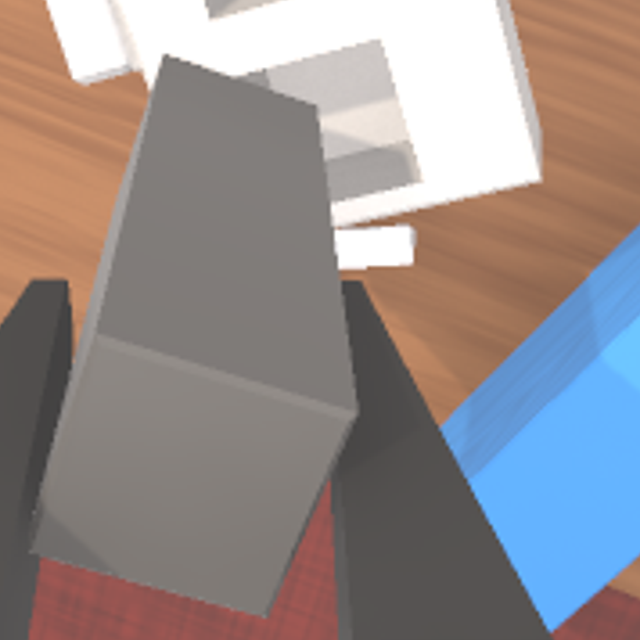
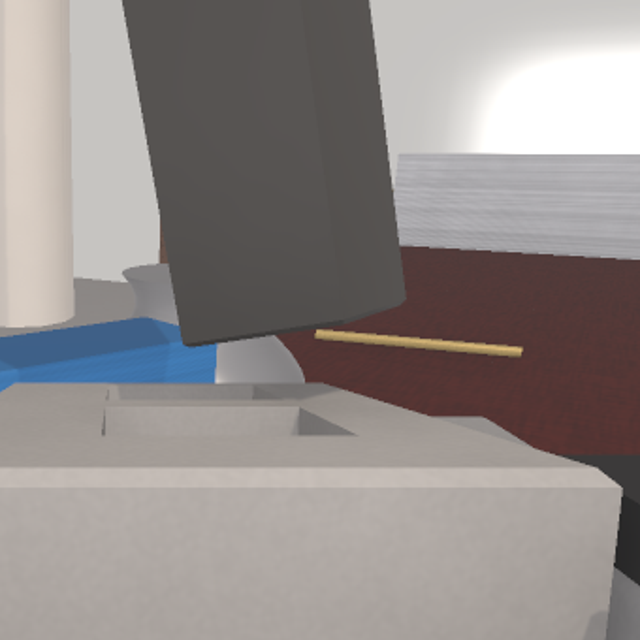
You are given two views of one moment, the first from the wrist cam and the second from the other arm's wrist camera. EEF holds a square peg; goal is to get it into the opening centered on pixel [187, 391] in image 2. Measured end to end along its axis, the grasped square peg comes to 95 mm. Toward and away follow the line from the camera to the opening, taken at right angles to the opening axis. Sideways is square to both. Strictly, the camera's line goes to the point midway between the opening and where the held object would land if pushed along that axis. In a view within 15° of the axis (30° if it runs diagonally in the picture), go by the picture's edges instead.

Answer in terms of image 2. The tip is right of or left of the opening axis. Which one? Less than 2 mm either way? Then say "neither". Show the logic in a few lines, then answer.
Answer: Tip at (296, 326), opening at (187, 391)
Gap along the axis ≈ 10.2 mm
Pushed straight in, it lands at (293, 394)
Its miss has a component of 106.9 px right
Scale that way ≈ 6.54 px/mm
Offset = 106.9 / 6.54 = 16.3 mm
Answer: right
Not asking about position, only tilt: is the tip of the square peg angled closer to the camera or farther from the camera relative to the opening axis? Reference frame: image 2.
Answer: farther
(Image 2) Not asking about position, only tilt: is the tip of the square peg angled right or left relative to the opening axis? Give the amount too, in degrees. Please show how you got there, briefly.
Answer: Tip at (296, 326)
30 mm back along its center line: (265, 116)
If it were straight, that would be at (304, 113)
The difference has a component of 40.0 px left
At about 7.16 px/mm, that's 40.0 / 7.16 = 5.6 mm
Its rear end leans asin(5.6 / 30) = 11° that way, so its tip points right
Answer: right, 11°
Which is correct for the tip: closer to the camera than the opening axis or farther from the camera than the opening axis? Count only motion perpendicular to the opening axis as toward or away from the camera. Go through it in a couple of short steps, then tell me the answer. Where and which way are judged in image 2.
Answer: Image 2: tip at (296, 326), opening at (187, 391)
Image 1: tip at (215, 151), opening at (328, 130)
Let g be the gap along the axis, d the offset away from image 2's camera, and s the offset to the right in image 2
s ≈ 16.3 mm
In image 2 it looks 9.9 mm out along the axis: 1.0 g + 0.09 d - 0.01 s = 9.9
In image 1 it looks 8.9 mm out along the axis: 0.39 g + 0.82 d + 0.41 s = 8.9
Solving: g = 10.3 mm, d = -2.2 mm
Answer: closer
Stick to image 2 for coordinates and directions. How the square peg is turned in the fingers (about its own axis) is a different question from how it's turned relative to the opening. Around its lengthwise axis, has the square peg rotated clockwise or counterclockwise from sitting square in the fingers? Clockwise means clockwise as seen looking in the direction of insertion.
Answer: clockwise
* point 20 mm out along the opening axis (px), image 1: (310, 180)
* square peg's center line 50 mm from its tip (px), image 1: (203, 284)
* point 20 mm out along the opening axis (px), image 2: (189, 261)
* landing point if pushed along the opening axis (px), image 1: (228, 126)
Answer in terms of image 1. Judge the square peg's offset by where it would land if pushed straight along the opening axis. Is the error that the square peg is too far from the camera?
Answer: Yes
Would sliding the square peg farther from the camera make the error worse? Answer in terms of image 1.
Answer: Yes
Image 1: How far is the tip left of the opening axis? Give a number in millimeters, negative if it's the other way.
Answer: +15.1
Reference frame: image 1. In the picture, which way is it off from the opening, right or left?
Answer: left
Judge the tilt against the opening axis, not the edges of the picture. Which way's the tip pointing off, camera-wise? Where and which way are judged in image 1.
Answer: Away from the camera.
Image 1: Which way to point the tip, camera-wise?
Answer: Toward the camera.
